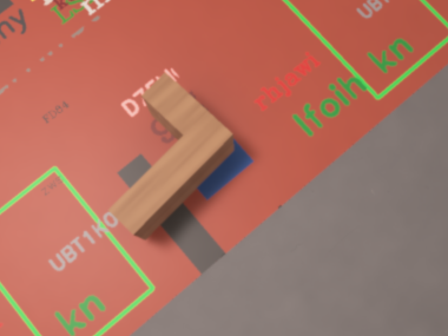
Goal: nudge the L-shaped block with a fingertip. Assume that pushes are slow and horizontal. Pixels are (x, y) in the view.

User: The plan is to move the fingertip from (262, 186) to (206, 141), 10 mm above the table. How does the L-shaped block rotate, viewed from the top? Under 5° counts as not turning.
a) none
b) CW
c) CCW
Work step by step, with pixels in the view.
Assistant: In the view, it goes mostly left.
The center of mass is at (176, 158).
The push's line passes above the center of mass.
Pushing left, above the center of mass, turns it counterclockwise.
Answer: c
